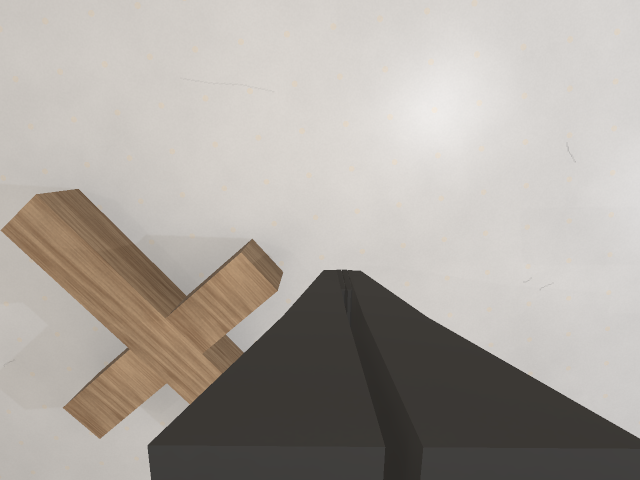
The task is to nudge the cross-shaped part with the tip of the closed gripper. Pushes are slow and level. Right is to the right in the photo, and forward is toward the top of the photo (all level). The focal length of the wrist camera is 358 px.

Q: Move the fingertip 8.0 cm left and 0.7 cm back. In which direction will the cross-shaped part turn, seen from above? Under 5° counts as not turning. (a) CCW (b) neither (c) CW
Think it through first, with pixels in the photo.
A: The push goes from [341, 288] to [142, 304].
In the photo, it goes mostly left.
The center of mass is at [177, 337]. Projected to the push's height, it's at [170, 346].
The push's line passes above the center of mass.
Pushing left, above the center of mass, turns it counterclockwise.
Answer: a

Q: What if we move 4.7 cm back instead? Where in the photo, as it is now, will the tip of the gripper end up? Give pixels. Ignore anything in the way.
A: [339, 391]
